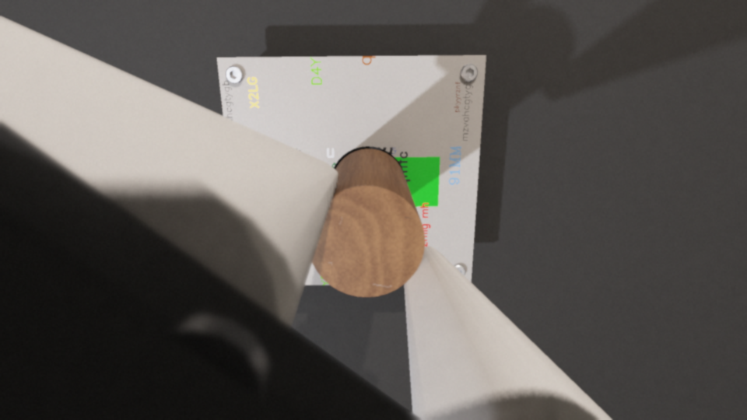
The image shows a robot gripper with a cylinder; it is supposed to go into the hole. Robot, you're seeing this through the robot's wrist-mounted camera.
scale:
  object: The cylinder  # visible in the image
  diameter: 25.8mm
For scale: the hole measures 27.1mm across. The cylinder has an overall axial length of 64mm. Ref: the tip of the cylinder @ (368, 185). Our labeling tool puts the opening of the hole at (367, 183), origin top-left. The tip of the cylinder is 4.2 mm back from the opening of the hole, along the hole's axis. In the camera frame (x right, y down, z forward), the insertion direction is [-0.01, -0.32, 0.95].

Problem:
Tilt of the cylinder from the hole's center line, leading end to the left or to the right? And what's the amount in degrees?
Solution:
1° right
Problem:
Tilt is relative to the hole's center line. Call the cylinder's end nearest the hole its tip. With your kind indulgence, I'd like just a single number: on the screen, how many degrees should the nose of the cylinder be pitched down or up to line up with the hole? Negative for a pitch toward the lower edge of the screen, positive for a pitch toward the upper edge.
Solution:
+3°
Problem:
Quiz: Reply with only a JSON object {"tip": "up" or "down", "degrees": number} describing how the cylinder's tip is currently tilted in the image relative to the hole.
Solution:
{"tip": "down", "degrees": 3}
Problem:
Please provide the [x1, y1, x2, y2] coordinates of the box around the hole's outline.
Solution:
[330, 146, 405, 218]
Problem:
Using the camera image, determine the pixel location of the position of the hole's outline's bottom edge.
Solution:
(368, 218)
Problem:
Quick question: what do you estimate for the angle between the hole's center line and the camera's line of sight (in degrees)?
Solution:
14
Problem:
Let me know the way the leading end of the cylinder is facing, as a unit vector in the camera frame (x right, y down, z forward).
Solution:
[0.00, -0.27, 0.96]
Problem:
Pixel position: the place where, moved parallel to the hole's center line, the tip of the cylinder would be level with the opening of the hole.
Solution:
(368, 182)
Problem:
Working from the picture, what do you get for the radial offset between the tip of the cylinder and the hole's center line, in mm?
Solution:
0
